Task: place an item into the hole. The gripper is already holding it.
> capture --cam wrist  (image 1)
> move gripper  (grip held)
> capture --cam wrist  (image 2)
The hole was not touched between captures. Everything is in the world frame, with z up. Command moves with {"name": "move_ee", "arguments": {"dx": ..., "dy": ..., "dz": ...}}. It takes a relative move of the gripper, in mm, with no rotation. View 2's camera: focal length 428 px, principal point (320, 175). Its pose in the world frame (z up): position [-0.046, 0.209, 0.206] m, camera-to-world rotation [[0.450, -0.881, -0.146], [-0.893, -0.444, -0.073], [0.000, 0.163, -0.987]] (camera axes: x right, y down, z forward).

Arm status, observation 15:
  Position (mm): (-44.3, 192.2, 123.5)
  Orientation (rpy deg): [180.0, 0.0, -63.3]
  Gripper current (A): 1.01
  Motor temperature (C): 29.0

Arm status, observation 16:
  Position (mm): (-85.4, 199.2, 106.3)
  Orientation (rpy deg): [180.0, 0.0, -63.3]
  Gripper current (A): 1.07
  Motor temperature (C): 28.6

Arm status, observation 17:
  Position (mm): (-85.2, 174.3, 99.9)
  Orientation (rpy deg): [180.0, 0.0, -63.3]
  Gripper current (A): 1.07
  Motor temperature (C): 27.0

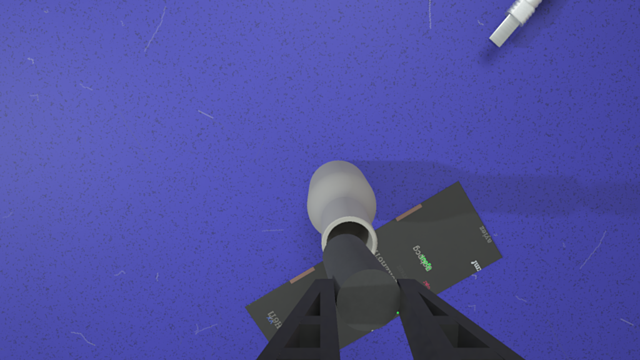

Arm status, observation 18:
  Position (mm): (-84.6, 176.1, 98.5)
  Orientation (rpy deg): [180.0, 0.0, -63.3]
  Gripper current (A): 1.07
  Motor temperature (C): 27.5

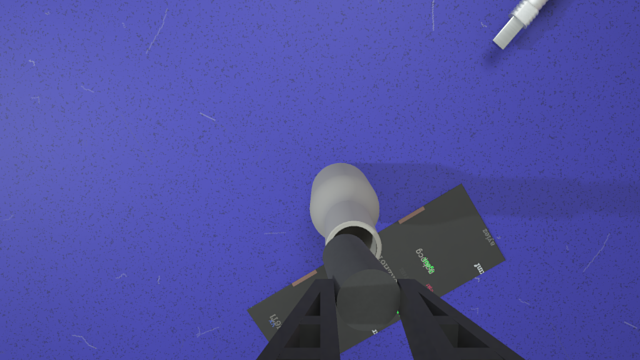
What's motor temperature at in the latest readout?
27.5 C
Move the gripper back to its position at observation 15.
{"name": "move_ee", "arguments": {"dx": 40.3, "dy": 16.1, "dz": 25.0}}
